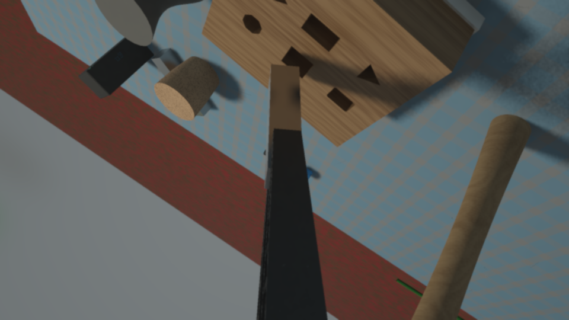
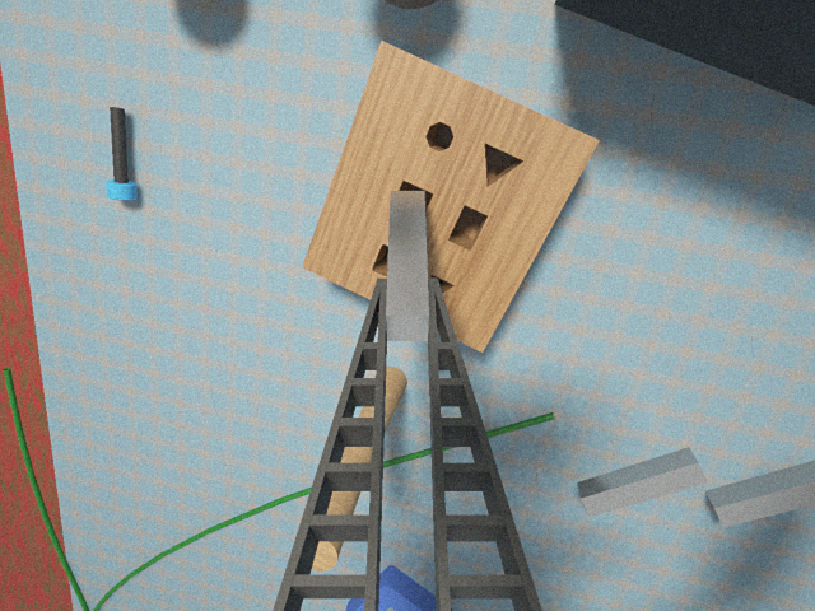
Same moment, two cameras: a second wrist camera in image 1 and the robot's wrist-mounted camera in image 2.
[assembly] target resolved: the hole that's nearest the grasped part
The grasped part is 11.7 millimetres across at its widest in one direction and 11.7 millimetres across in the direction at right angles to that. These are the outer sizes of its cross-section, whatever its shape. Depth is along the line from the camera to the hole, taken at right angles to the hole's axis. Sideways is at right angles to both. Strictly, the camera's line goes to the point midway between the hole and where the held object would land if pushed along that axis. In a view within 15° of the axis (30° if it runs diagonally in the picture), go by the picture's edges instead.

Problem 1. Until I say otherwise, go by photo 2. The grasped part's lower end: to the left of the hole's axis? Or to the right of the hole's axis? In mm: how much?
0.2 mm right
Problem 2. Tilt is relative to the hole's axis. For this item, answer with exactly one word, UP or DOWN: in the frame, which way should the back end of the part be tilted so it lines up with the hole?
UP
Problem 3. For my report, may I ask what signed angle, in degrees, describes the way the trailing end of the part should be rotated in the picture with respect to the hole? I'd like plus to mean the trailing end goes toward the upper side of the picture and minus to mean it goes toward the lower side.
+30.9°
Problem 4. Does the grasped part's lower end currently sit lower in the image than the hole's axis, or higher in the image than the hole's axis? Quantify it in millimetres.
0.7 mm higher
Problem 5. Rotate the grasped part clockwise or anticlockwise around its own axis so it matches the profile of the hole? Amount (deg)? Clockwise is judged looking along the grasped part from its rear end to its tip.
20.4° clockwise
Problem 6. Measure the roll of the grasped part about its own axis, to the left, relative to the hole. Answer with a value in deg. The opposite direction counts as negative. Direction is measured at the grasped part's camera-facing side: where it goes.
20.4
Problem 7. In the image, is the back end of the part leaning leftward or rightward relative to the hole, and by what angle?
Rightward, 8.7°
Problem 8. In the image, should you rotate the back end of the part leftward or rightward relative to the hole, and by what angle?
Leftward, 8.7°
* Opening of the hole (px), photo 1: (297, 62)
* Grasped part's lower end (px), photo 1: (283, 76)
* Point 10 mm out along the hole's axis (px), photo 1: (284, 77)
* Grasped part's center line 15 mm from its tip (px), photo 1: (283, 100)
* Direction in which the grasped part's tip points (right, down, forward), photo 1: [0.00, -0.77, 0.64]
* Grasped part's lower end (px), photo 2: (407, 204)
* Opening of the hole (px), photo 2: (411, 202)
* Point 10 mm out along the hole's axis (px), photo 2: (407, 206)
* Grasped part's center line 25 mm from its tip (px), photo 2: (407, 254)
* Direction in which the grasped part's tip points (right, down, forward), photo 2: [0.00, -0.77, 0.64]
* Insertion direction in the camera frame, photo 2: [0.18, -0.33, 0.93]
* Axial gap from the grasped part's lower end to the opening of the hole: 10.1 mm
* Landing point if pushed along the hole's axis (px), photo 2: (412, 200)
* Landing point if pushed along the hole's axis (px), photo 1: (295, 61)
